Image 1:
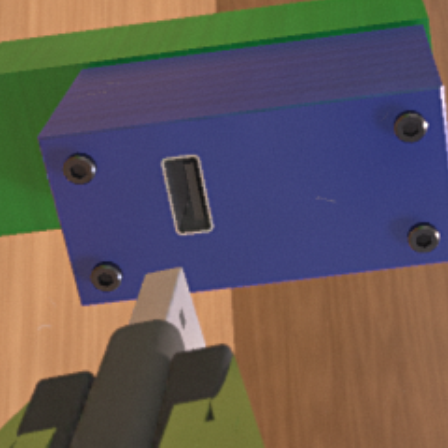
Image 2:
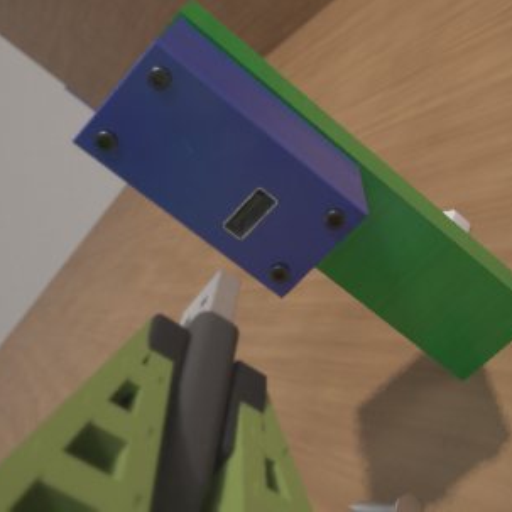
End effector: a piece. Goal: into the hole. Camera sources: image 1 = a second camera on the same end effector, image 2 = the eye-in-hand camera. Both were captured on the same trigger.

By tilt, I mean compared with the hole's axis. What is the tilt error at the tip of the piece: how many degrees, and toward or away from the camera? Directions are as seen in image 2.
2° toward the camera
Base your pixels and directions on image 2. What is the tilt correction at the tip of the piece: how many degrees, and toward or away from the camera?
2° away from the camera
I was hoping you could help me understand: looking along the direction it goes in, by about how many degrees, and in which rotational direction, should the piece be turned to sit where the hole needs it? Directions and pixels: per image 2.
5° clockwise
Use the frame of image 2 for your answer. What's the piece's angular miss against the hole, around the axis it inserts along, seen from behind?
5 degrees counterclockwise
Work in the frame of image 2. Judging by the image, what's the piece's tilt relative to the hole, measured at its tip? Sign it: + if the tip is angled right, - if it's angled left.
2°
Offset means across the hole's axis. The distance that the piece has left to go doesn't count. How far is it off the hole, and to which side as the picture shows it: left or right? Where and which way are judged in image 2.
4 mm to the left
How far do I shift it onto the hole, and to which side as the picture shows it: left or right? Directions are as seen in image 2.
4 mm to the right
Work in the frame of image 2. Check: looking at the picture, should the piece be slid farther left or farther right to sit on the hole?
Farther right
